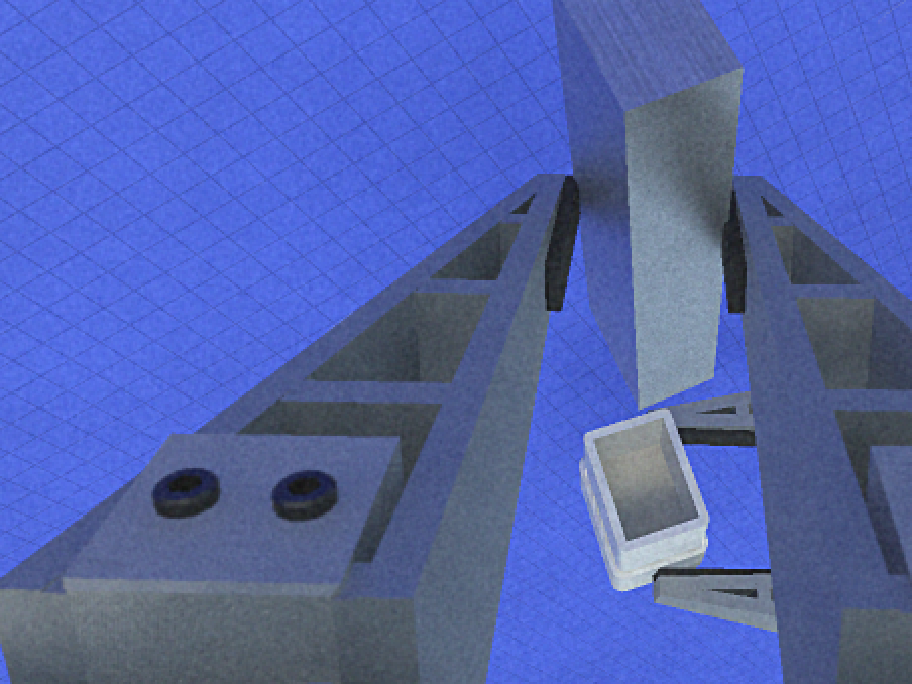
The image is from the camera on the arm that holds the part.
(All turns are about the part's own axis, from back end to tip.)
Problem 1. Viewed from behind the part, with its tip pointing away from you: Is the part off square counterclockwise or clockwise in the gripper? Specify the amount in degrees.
25.5 deg counterclockwise
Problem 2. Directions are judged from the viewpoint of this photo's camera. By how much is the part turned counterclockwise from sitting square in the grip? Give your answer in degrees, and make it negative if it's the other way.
+25.5
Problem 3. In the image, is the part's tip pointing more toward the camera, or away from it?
away
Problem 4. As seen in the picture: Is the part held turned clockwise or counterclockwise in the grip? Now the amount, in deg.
25.5 deg counterclockwise
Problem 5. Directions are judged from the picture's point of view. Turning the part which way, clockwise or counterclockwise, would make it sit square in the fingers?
clockwise
